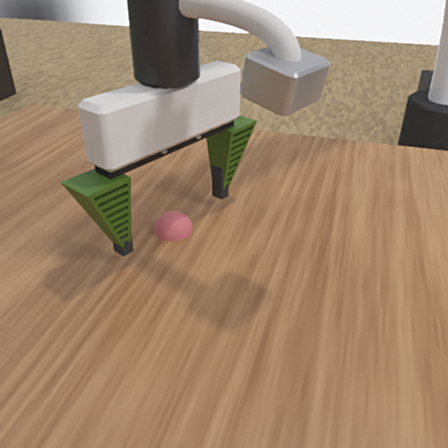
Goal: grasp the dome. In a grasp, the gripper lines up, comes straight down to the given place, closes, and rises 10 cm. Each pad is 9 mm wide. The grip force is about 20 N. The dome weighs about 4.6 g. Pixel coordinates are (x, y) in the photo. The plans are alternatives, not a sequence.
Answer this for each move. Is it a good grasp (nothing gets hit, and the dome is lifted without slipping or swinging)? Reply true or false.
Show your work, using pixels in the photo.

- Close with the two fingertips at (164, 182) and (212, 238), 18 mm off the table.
Way in: clear.
Between the pads: nothing. They close 4 mm short of it.
Answer: false

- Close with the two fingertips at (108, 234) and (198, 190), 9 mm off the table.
Way in: clear.
Between the pads: nothing. They close 4 mm to the side of it.
Answer: false
